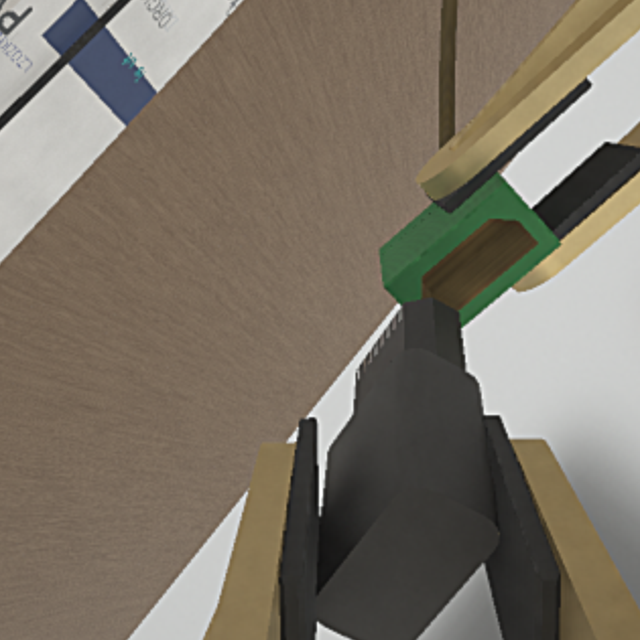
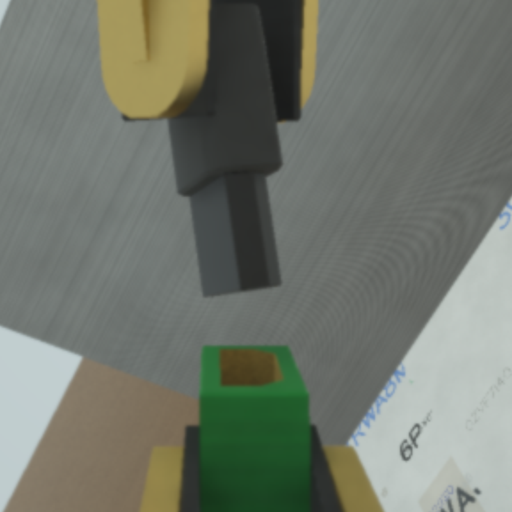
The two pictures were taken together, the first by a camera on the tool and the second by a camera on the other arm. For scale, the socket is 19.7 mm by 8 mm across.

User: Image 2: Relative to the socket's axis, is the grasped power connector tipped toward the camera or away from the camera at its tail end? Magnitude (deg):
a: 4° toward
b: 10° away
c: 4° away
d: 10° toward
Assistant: b
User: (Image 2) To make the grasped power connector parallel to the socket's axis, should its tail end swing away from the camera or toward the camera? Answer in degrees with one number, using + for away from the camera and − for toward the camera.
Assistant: -10
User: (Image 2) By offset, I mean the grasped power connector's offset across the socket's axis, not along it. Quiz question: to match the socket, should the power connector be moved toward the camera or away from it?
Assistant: Toward it
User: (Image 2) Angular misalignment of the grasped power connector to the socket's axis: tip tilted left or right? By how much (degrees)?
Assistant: 8° right
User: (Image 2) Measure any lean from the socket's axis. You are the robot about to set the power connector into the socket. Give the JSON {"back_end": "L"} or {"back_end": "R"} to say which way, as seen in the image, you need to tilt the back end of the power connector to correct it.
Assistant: {"back_end": "R"}
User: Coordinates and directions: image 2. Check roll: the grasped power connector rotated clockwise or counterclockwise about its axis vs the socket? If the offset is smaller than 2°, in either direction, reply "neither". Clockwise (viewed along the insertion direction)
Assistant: Counterclockwise
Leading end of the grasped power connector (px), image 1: (401, 347)
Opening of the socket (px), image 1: (472, 266)
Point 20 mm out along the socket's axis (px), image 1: (493, 306)
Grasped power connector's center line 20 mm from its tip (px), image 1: (402, 435)
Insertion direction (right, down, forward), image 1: [0.00, -0.16, 0.99]
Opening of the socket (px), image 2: (249, 365)
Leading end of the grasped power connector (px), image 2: (243, 291)
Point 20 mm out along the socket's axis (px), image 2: (248, 219)
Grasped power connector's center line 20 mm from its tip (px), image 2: (225, 165)
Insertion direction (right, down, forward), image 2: [0.01, 1.00, 0.07]
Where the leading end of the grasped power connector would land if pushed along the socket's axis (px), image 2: (243, 340)
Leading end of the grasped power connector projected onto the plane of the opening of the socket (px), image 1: (399, 329)
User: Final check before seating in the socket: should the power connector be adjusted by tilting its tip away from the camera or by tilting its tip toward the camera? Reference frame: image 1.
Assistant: It should be adjusted by tilting its tip 11° away from the camera.
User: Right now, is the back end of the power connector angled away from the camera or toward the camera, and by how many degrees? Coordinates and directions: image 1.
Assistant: Away from the camera, 11 degrees
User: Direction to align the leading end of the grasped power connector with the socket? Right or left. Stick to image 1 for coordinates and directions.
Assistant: Right
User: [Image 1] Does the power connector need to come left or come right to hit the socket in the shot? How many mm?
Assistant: Right, 14 mm
